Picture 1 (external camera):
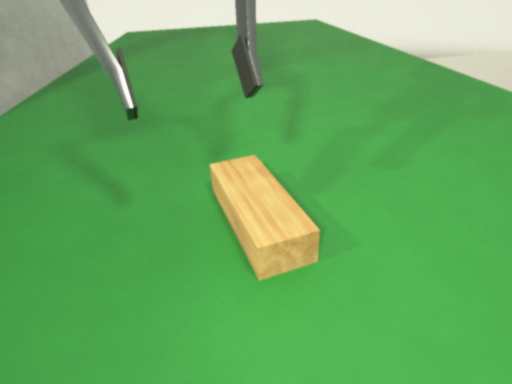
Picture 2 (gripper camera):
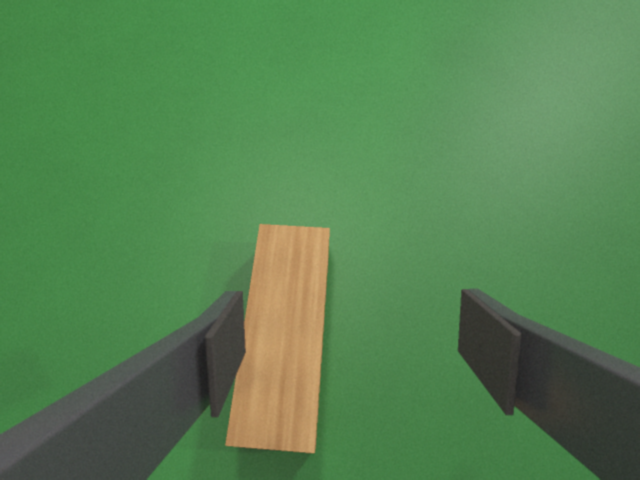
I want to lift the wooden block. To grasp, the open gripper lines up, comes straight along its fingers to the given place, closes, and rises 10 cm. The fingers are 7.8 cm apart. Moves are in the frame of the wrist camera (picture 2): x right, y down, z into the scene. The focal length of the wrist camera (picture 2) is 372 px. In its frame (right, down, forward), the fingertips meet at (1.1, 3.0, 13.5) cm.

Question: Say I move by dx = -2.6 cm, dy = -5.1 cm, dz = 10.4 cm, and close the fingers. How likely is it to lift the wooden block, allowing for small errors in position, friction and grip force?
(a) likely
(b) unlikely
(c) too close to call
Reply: b

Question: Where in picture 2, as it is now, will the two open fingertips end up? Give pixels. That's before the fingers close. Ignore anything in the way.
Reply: (237, 207) and (358, 206)

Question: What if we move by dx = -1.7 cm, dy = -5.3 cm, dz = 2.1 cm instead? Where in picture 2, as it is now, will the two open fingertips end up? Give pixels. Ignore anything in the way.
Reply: (215, 186) and (399, 184)

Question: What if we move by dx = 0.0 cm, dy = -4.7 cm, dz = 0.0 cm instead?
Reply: (244, 194) and (458, 192)
